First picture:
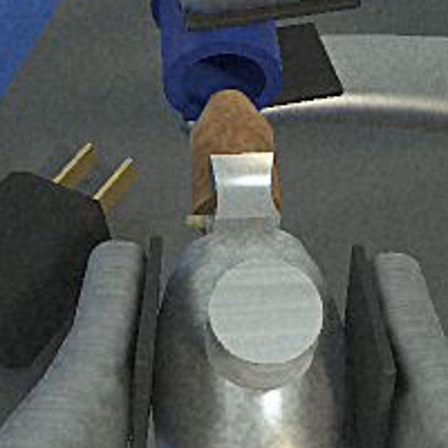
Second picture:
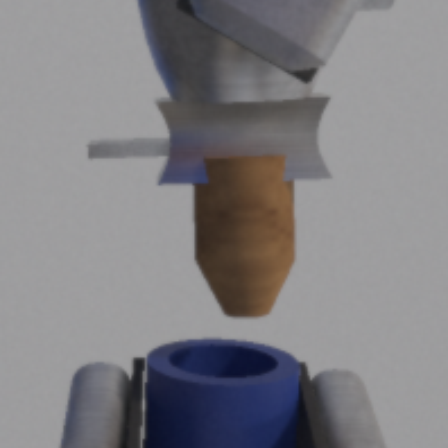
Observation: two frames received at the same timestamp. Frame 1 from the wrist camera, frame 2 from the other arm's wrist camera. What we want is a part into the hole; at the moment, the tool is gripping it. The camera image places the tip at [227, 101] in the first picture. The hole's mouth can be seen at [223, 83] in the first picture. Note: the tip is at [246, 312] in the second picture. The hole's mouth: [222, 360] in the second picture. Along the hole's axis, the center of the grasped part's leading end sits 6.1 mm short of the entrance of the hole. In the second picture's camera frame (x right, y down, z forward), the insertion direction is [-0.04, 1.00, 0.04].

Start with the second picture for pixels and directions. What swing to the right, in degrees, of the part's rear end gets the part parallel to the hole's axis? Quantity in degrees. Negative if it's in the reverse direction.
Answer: +4

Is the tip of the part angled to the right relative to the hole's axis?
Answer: Yes

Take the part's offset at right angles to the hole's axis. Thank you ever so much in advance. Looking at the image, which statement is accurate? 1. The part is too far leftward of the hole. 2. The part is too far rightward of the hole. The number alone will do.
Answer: 2

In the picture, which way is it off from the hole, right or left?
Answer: right

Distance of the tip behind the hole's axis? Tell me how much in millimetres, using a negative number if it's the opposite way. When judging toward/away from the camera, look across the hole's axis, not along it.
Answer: +0.2
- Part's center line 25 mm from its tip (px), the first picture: [240, 249]
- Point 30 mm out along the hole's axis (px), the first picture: [240, 247]
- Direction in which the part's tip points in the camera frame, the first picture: [-0.12, -0.72, 0.68]
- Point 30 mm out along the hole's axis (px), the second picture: [233, 116]
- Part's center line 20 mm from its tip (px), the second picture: [242, 149]
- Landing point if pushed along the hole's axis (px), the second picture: [244, 361]
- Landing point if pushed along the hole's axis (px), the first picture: [224, 71]
